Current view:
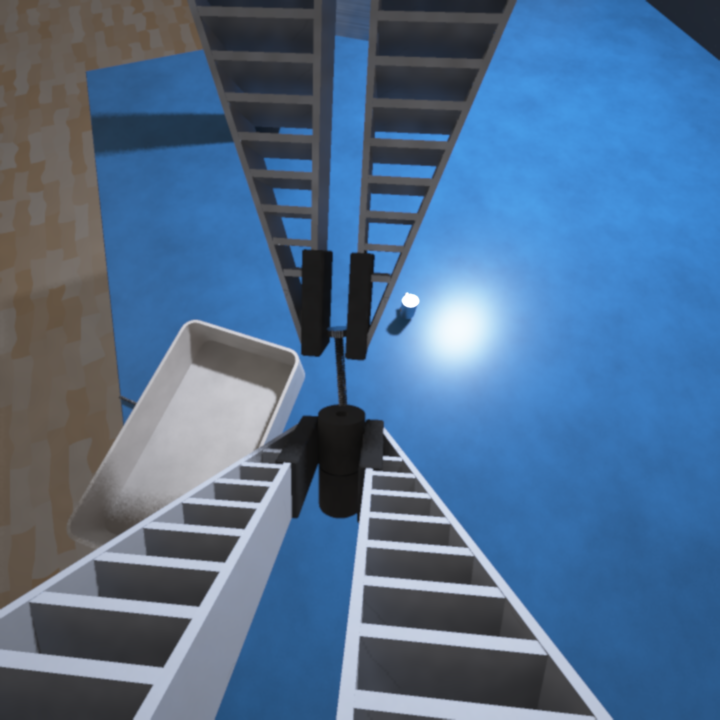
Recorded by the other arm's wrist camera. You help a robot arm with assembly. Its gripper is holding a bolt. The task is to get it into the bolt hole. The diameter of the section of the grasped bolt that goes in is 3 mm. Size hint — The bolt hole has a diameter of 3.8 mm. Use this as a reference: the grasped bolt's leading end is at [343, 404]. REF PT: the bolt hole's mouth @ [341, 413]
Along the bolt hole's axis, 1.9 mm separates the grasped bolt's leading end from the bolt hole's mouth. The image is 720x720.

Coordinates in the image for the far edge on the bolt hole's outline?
[341, 411]

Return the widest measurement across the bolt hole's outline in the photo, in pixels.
12

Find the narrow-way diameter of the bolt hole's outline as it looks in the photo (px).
5

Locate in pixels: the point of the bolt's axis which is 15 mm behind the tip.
[340, 359]

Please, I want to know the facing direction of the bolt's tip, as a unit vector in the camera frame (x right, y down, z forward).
[0.04, 0.96, 0.29]

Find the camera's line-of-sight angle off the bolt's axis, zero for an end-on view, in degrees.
66

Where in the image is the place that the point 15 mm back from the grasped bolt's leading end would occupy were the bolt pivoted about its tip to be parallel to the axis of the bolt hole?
[343, 359]

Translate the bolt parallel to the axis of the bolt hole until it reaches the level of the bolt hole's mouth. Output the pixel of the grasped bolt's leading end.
[342, 409]

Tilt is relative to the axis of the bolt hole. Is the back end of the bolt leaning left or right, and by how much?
Left, 4°

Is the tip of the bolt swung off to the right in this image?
Yes.

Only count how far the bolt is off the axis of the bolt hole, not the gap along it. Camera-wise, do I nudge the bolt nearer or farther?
nearer

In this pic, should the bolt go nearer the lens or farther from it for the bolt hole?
Nearer

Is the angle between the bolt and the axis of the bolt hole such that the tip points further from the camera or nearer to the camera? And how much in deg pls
1° nearer

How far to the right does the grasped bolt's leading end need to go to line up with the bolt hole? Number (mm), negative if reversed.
-0.3

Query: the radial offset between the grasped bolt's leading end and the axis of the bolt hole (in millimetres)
2.9
